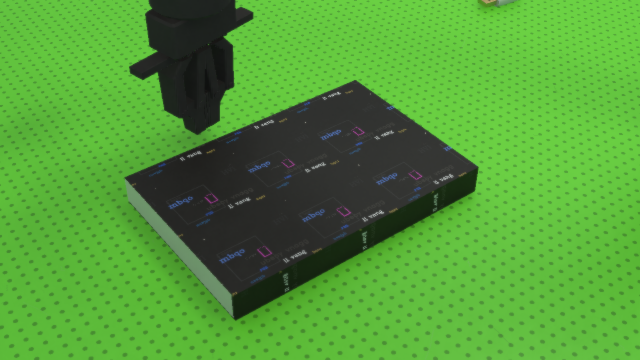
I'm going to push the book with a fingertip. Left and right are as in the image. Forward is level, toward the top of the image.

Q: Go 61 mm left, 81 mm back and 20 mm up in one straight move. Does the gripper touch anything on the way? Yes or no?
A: No
